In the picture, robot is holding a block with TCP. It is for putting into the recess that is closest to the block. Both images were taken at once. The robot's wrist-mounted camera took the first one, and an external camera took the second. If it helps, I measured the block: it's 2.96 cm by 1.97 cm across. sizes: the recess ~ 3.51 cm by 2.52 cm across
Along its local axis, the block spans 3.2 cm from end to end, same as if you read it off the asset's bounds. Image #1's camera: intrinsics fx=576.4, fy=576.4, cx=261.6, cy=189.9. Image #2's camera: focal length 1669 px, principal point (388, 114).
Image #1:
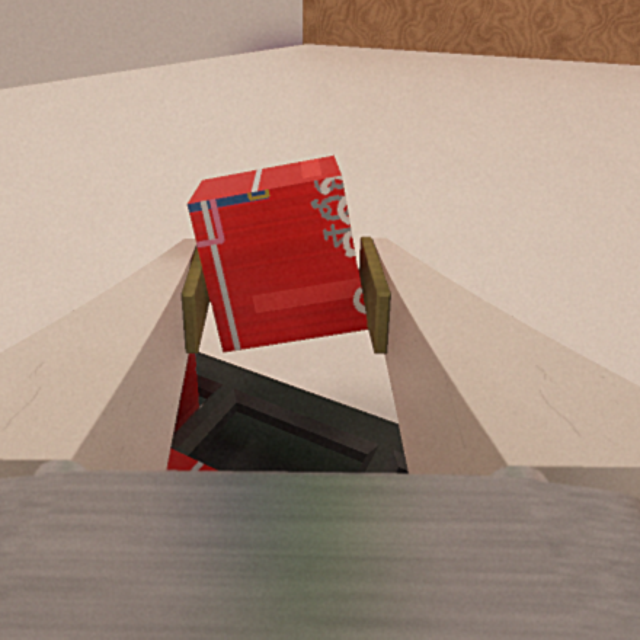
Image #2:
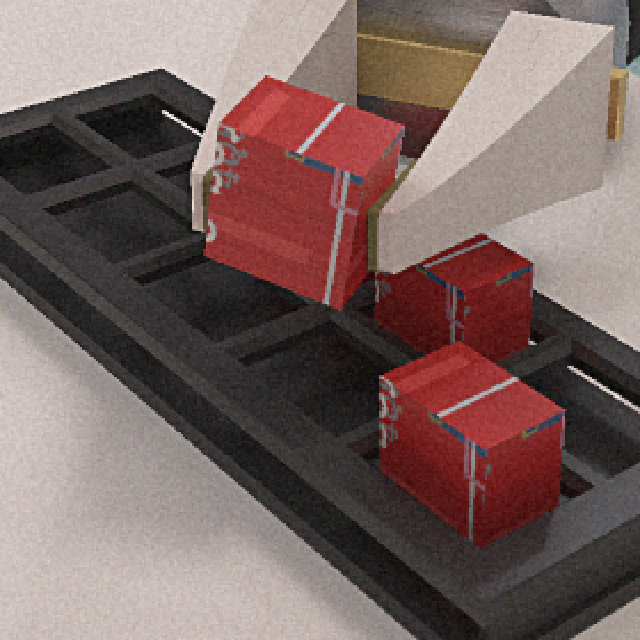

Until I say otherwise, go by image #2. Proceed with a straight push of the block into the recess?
Not yet. Swing the block's top 7.2° left and 9.4° away from the camera, pivoting on its lower end. Turn it 28.5° clockwise, as seen from its top. Shift the block 8.0 mm right and 5.0 mm away from the camera. Then guide it straight in.
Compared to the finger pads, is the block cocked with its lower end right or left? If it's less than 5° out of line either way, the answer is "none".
left
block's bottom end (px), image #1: (294, 318)
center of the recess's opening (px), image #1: (271, 455)
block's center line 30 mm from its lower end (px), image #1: (267, 186)
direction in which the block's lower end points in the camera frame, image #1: [0.20, 0.95, 0.24]
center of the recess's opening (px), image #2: (334, 367)
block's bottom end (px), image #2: (293, 255)
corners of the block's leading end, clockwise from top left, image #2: (250, 204), (381, 254), (341, 310), (204, 255)
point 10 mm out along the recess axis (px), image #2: (334, 326)
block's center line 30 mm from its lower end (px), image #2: (311, 132)
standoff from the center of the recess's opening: 29.9 mm
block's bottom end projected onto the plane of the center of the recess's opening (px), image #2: (295, 381)
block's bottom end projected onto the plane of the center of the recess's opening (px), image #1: (294, 429)
